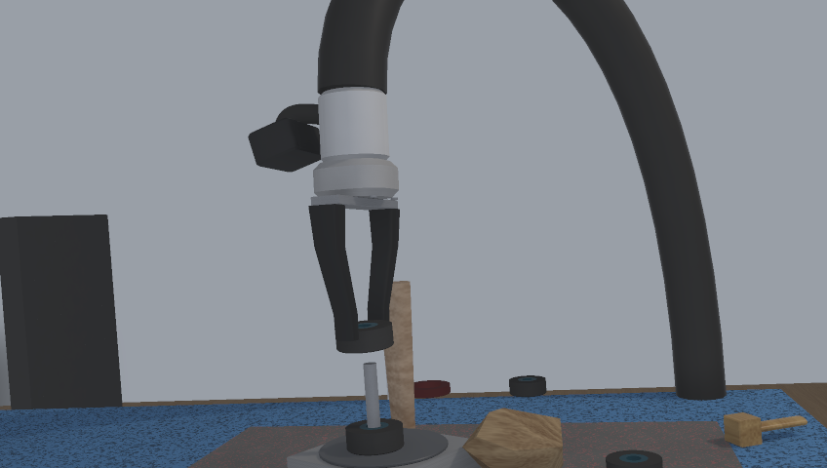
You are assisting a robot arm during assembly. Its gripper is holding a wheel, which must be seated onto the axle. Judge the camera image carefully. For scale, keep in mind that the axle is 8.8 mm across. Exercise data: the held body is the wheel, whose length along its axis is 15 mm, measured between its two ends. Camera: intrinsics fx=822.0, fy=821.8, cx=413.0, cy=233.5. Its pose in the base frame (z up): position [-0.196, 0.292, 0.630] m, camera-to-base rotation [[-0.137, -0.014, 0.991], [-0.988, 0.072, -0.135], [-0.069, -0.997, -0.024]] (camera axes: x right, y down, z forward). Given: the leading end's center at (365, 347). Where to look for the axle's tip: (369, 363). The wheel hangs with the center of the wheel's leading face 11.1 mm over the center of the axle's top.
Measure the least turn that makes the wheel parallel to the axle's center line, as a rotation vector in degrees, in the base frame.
[2, 3, 0]

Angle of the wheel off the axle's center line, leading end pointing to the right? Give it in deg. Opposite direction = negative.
1.4

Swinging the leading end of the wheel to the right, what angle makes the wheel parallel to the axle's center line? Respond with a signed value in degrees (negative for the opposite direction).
-1.4

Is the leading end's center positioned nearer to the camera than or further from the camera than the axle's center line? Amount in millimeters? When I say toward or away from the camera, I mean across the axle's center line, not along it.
Can't tell exactly from this view: probably between 3 mm nearer and 13 mm further. A closer look or another angle would help.

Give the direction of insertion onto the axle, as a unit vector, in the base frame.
[0.00, 0.00, -1.00]

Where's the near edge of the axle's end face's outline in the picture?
(369, 364)

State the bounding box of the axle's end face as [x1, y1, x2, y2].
[363, 362, 376, 364]

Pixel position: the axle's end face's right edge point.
(376, 362)

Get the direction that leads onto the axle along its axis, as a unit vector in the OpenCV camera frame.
[0.07, 1.00, 0.02]

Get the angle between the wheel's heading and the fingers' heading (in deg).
6.2

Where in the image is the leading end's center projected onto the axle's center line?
(368, 347)

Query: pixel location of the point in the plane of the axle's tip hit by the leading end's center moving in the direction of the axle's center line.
(366, 363)

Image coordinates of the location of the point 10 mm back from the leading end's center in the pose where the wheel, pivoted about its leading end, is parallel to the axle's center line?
(364, 332)
